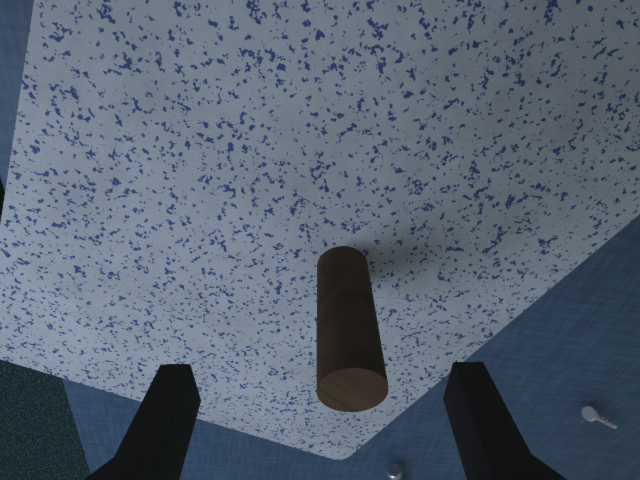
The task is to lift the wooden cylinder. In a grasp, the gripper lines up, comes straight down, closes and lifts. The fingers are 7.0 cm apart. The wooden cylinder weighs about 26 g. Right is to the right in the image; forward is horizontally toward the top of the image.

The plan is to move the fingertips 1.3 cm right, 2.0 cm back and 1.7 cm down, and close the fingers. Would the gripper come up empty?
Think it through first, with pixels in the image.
Open fingertips: [256, 378] and [460, 376]
Their height above the table: 8.0 cm
Way in: clear.
Between the pads: nothing. They close 0.5 cm short of it.
Answer: Yes

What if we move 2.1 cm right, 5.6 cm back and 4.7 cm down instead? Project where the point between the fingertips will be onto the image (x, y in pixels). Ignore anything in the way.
[367, 371]

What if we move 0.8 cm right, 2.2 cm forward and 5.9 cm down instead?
[343, 209]

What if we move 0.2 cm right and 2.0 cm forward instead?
[331, 331]

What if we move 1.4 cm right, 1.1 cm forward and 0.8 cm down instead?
[373, 332]
